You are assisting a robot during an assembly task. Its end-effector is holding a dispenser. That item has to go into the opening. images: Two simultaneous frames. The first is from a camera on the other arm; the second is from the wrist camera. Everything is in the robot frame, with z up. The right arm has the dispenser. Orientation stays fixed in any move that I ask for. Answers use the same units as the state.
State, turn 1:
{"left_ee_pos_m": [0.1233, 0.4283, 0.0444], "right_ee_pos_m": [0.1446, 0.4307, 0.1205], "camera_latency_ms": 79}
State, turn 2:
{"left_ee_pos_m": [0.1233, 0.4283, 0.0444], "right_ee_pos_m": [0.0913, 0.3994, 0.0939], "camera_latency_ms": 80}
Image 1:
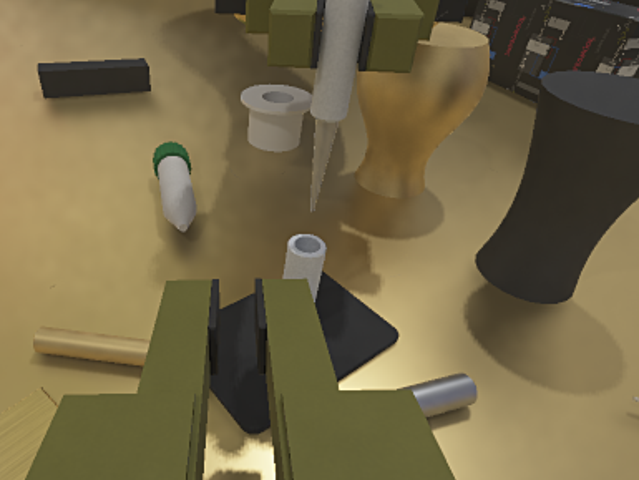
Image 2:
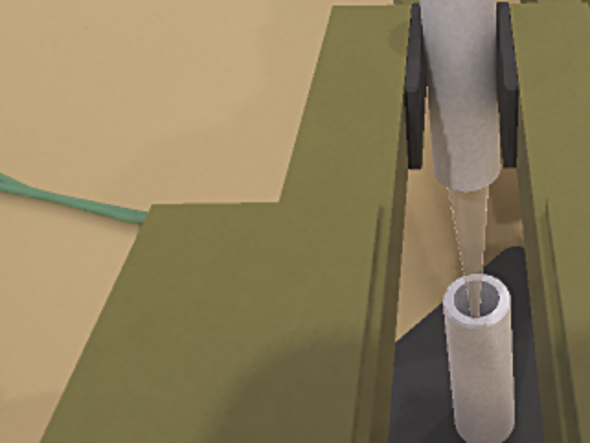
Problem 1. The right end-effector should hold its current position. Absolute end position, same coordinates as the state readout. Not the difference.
[0.0913, 0.3994, 0.0939]
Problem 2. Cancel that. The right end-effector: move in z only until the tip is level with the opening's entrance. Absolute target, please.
[0.0913, 0.3994, 0.0874]
